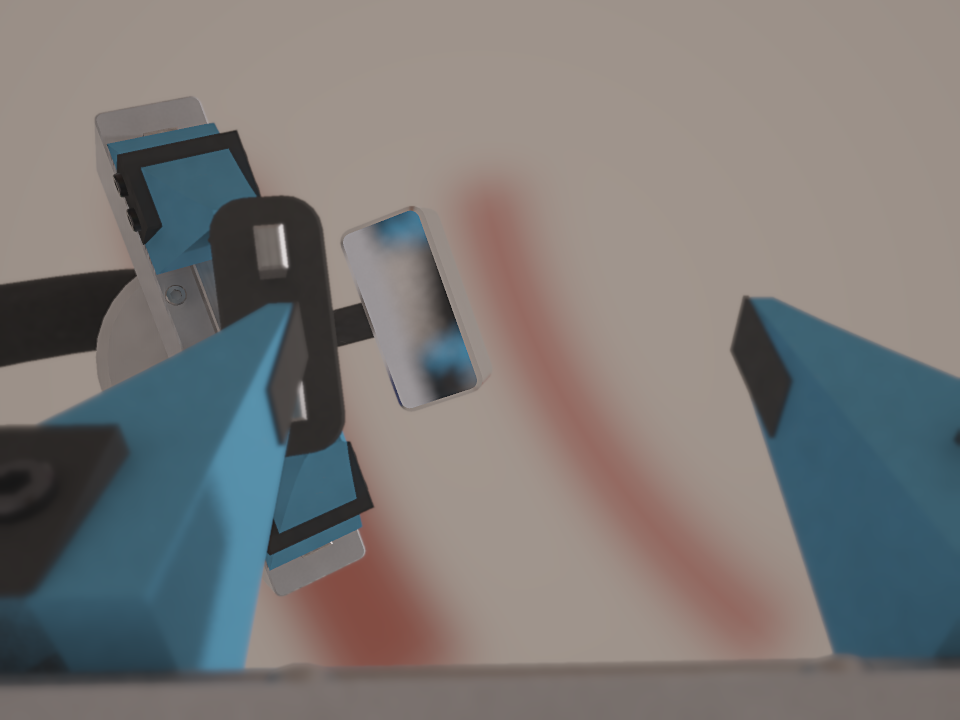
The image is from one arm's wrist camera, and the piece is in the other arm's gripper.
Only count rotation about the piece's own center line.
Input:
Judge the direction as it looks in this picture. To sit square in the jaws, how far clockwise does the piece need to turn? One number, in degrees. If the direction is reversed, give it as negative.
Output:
-13
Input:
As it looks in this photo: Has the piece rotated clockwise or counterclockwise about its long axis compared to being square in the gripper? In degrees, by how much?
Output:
13° clockwise
